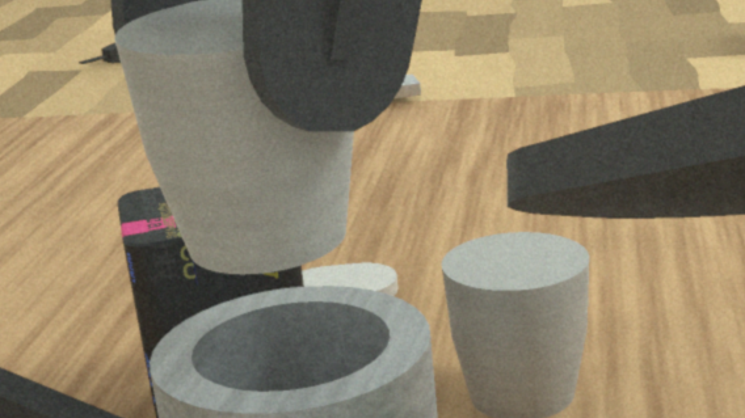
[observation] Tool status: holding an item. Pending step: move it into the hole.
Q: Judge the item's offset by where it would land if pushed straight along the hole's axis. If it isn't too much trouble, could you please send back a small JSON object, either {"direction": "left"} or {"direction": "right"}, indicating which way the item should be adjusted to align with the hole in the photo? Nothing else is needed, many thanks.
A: {"direction": "right"}

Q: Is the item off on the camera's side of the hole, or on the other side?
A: the other side

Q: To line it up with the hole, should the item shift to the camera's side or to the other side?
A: the camera's side

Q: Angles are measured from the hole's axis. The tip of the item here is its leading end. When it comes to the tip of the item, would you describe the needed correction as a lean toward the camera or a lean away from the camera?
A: Toward
